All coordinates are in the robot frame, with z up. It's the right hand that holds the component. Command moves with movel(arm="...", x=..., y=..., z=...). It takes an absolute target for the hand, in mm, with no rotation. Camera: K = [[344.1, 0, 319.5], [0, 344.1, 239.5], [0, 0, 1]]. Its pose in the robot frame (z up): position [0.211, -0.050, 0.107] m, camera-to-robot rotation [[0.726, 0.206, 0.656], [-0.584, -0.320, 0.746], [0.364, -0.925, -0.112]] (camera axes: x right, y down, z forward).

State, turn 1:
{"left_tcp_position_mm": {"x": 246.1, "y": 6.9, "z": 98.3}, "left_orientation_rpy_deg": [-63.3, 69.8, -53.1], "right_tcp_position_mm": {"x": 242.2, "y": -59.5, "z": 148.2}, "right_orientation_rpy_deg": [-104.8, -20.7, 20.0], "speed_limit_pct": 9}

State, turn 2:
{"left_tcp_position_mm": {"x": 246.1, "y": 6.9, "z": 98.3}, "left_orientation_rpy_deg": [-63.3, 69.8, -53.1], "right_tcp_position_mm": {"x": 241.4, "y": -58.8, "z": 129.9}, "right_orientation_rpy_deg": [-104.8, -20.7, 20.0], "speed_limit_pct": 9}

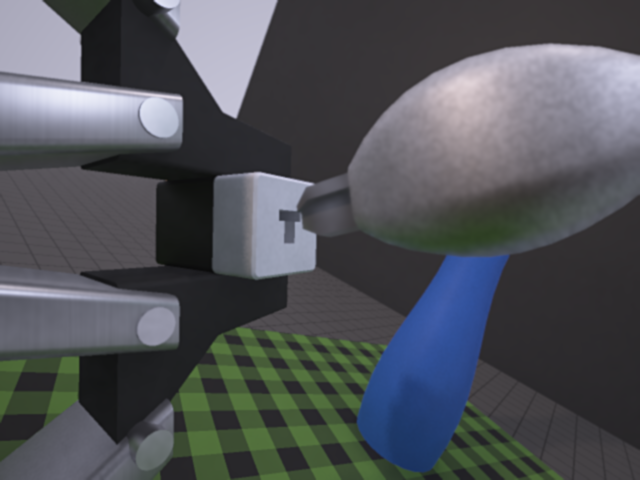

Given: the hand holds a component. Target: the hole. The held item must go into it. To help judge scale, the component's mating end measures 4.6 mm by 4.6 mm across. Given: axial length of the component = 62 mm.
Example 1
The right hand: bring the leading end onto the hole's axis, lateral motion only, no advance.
movel(arm="right", x=252.3, y=-55.9, z=130.4)

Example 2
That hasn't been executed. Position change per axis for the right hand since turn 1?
{"x": -0.8, "y": 0.7, "z": -18.3}
